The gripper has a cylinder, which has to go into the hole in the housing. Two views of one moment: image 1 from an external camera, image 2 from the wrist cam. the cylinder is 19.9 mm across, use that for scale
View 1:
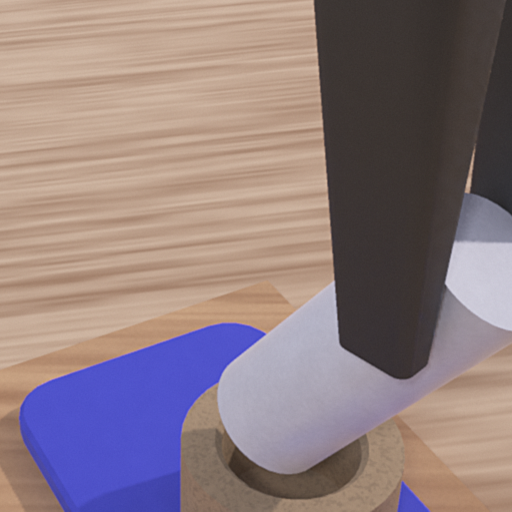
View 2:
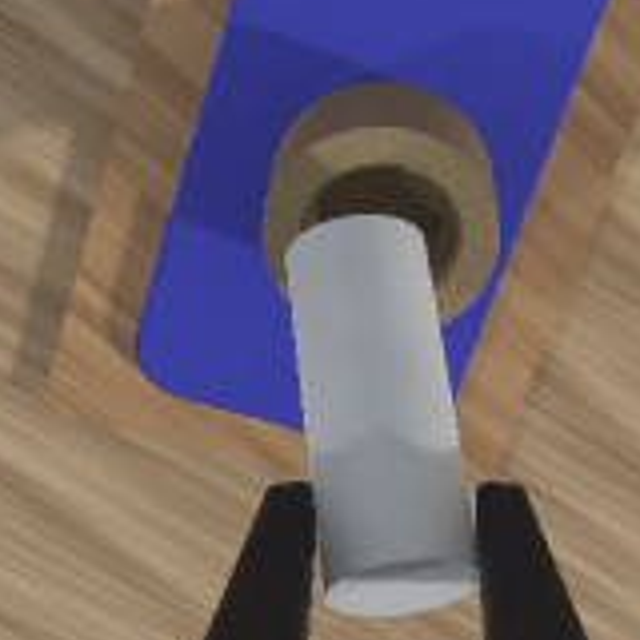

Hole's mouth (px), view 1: (291, 442)
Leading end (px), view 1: (272, 412)
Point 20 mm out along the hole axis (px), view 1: (298, 348)
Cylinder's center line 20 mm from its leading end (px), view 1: (349, 358)
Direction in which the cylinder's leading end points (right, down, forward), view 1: [-0.42, 0.51, 0.75]
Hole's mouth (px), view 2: (380, 236)
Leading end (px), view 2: (355, 252)
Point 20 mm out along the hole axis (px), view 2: (379, 298)
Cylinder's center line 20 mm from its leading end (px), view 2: (373, 377)
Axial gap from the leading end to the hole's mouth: 8.1 mm
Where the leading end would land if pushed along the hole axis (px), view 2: (357, 228)
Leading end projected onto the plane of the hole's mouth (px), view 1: (270, 449)

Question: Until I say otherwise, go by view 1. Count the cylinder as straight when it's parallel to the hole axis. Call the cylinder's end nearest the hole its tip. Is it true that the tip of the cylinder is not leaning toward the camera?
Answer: Yes

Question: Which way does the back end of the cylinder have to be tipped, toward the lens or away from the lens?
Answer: Away from the lens

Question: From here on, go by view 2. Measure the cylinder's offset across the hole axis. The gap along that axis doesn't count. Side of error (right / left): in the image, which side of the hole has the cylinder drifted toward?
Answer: Left

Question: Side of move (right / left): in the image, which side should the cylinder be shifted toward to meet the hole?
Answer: Right

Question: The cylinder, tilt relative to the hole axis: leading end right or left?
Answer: Left

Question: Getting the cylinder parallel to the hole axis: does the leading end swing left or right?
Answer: Right
